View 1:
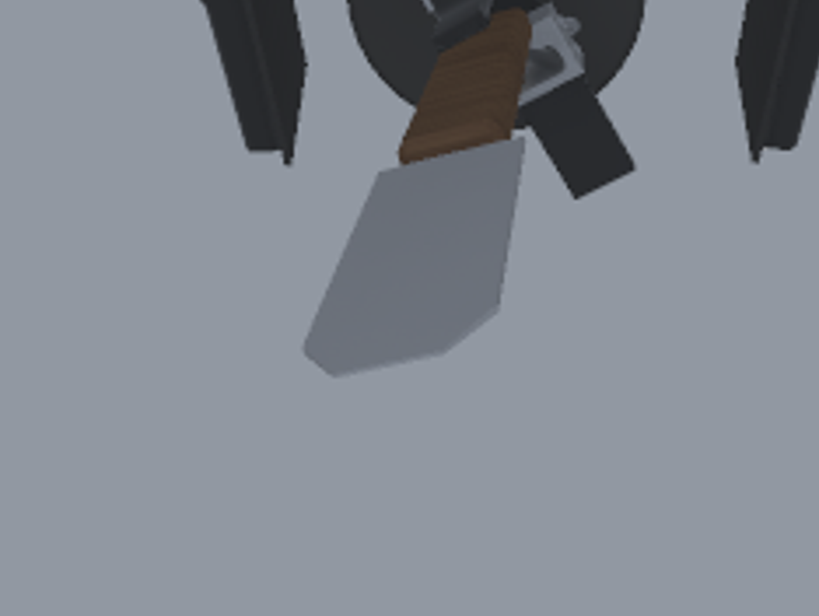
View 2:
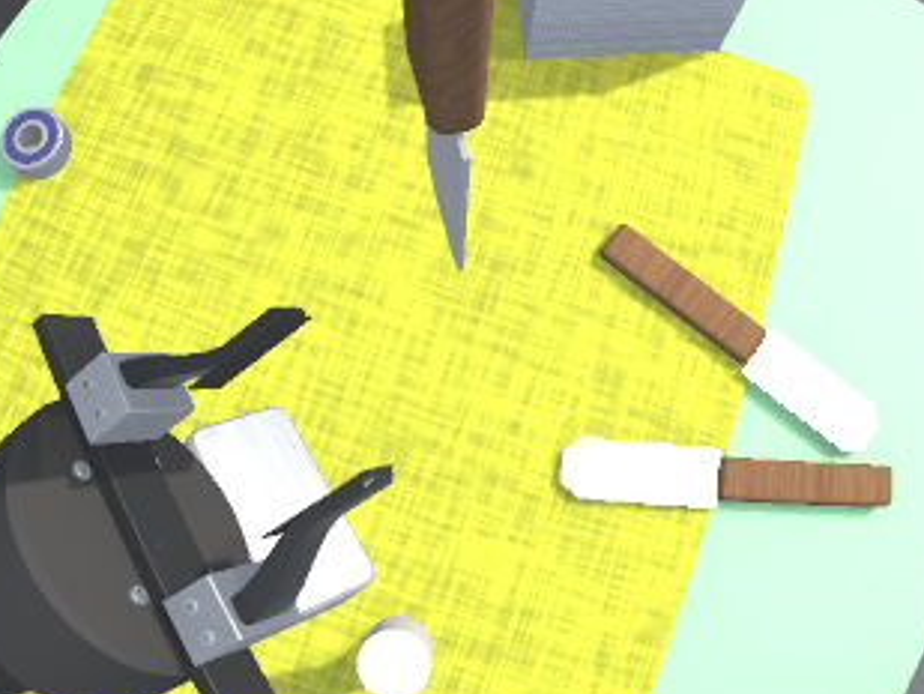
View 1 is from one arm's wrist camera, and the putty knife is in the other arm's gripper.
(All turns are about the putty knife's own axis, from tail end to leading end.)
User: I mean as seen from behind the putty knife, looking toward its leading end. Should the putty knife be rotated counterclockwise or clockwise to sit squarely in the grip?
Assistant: clockwise

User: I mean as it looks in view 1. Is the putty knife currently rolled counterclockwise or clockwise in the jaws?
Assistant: clockwise
